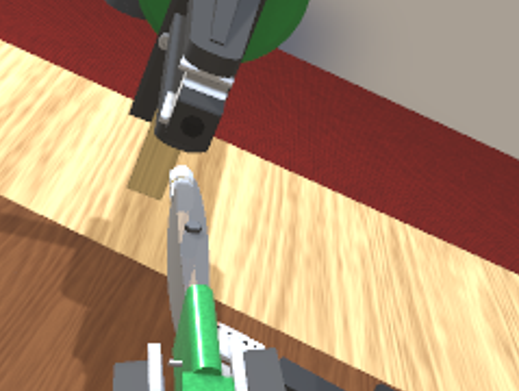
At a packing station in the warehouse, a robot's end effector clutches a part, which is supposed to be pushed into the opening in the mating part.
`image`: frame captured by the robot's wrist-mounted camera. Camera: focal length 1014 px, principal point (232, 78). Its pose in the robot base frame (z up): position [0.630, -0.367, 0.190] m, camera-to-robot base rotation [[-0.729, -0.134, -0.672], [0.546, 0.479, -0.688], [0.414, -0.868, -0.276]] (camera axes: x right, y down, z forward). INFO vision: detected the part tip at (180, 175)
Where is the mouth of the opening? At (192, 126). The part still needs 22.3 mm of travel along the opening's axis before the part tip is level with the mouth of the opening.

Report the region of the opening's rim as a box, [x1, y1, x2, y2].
[180, 115, 204, 137]
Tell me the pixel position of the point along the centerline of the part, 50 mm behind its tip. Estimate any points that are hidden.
(197, 374)
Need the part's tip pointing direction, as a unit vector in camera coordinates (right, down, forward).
[-0.09, -0.41, 0.91]
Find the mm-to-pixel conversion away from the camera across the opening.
4.8
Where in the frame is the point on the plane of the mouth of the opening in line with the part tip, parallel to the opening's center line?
(195, 120)
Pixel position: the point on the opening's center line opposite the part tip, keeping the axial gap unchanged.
(177, 182)
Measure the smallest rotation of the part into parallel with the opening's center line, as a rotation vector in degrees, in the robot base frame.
[-3, 1, -9]
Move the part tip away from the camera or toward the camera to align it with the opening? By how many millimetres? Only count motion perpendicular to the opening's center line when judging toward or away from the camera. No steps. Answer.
Away, 1 mm
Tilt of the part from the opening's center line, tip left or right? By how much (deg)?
Left, 9°
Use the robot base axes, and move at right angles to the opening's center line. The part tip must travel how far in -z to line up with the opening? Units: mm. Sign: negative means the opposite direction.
1
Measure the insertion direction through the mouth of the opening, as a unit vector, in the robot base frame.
[-0.62, -0.78, 0.11]
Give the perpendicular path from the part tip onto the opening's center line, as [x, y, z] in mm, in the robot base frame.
[-0.2, -0.1, -1.5]
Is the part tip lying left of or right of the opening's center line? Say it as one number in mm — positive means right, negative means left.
0
